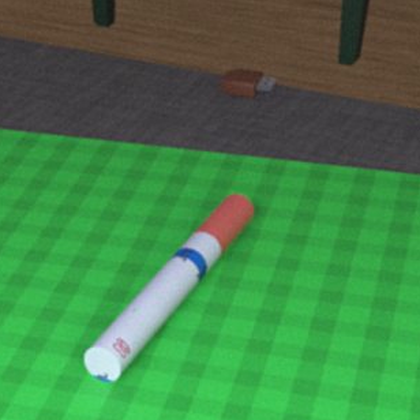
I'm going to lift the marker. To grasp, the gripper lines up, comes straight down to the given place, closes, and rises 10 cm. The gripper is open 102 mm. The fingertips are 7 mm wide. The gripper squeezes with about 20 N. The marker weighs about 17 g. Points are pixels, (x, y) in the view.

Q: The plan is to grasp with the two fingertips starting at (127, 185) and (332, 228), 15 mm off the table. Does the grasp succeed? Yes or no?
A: No
